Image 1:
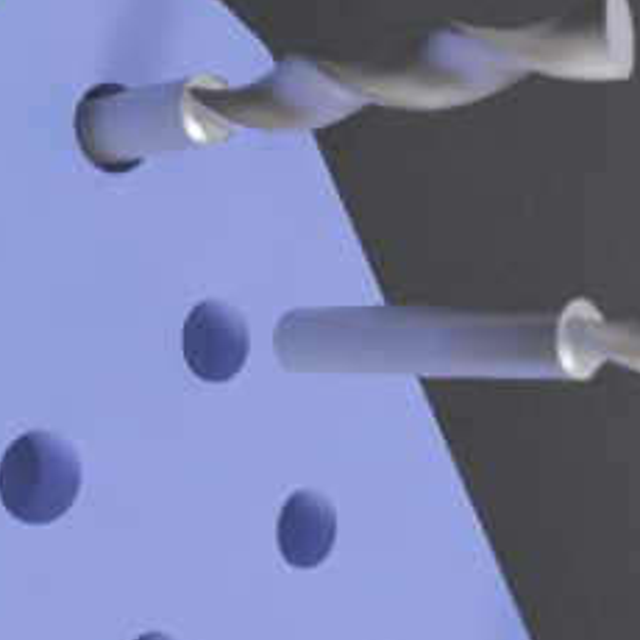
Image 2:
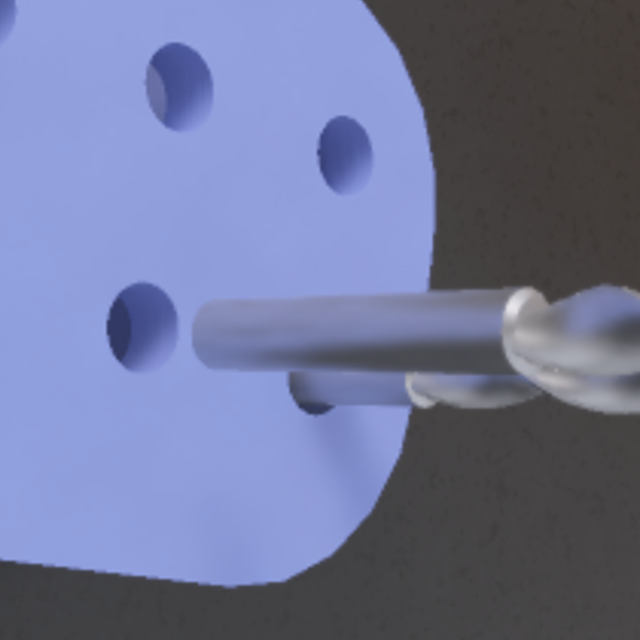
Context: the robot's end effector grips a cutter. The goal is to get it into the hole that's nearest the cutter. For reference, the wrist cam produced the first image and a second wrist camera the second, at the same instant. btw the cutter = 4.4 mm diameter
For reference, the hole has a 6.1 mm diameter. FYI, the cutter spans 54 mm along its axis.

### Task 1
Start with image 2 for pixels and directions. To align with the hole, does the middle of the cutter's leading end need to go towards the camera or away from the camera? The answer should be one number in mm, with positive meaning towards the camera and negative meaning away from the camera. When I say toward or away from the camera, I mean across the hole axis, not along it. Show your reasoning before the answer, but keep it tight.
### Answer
Image 2: leading end at (213, 334), hole at (143, 328)
Image 1: leading end at (293, 340), hole at (216, 340)
Let g be the gap along the axis, d the offset away from image 2's camera, and s the offset downward in image 2
s ≈ 0.5 mm
In image 2 it looks 4.3 mm out along the axis: 0.63 g + 0.78 d = 4.3
In image 1 it looks 5.2 mm out along the axis: 0.62 g - 0.55 d + 0.57 s = 5.2
Solving: g = 7.5 mm, d = -0.5 mm
Answer: -0.5
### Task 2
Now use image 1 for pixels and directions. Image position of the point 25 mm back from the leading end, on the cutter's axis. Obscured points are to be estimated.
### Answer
(596, 339)
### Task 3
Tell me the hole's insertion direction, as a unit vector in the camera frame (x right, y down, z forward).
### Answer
[-0.70, 0.01, 0.72]
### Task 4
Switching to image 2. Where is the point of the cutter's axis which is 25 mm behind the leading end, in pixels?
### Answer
(544, 331)
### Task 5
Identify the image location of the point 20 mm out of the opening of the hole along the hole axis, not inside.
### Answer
(367, 323)
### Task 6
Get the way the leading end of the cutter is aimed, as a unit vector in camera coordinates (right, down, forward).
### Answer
[-0.70, 0.02, 0.72]
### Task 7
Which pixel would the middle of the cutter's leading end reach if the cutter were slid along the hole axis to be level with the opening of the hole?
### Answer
(137, 336)
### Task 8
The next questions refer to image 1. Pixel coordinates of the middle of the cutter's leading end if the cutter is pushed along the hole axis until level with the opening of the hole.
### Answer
(224, 340)
